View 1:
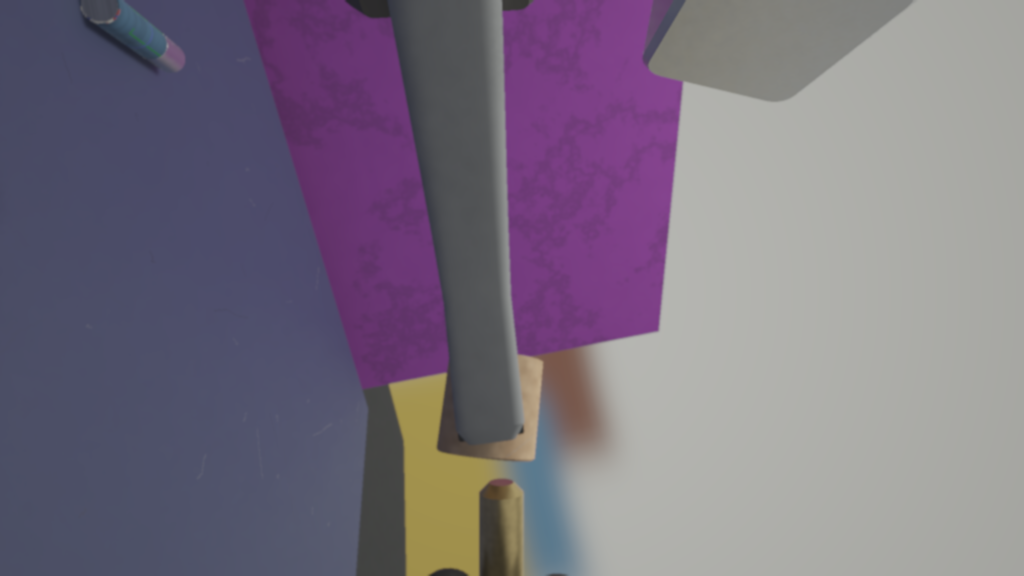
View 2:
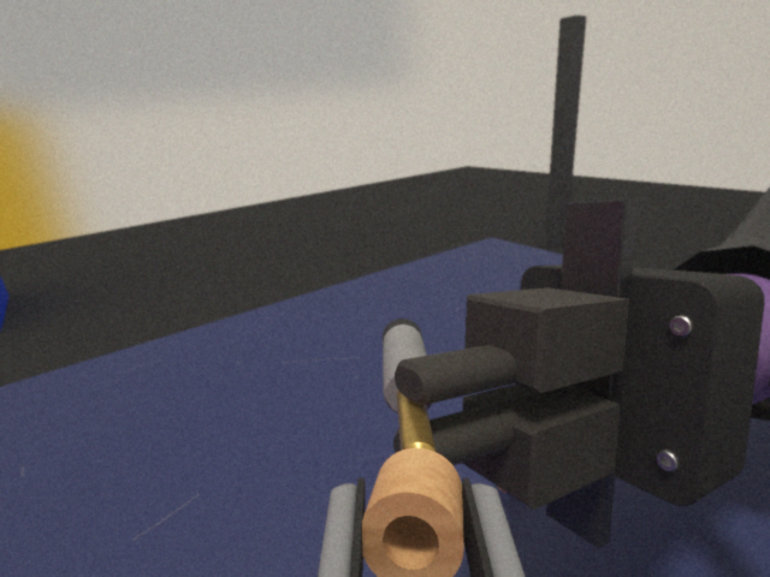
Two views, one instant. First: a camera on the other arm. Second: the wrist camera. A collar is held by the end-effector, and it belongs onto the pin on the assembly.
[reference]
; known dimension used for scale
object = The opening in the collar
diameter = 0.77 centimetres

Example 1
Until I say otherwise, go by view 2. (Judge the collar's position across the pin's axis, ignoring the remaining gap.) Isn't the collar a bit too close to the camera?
No
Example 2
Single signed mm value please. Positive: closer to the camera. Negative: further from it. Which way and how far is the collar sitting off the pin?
-2.3
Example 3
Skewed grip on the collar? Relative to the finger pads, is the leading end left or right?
Right
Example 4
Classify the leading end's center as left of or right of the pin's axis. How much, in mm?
Left, 0.7 mm
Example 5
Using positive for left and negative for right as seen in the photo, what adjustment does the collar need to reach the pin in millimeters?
-0.7 mm
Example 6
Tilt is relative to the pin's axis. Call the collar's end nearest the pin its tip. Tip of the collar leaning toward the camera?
No
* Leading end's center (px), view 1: (485, 455)
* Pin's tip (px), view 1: (501, 482)
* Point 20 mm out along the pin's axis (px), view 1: (501, 342)
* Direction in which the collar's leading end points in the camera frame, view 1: [-0.10, 0.96, -0.26]
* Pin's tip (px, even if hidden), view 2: (419, 463)
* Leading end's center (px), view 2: (419, 488)
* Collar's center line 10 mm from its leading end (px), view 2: (413, 524)
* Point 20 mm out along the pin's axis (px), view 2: (432, 551)
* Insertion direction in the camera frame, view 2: [-0.01, -0.20, 0.98]
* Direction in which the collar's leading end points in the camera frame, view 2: [0.16, -0.09, 0.98]
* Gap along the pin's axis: 3.7 mm
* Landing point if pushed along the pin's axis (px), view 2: (417, 474)
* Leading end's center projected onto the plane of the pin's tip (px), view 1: (485, 481)
